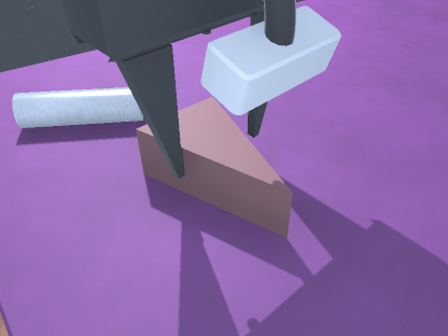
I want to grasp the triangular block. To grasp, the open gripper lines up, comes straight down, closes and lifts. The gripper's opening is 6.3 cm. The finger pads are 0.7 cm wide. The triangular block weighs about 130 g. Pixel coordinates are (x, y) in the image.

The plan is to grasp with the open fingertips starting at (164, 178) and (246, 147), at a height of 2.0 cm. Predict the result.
It's held firmly, and lifts cleanly.
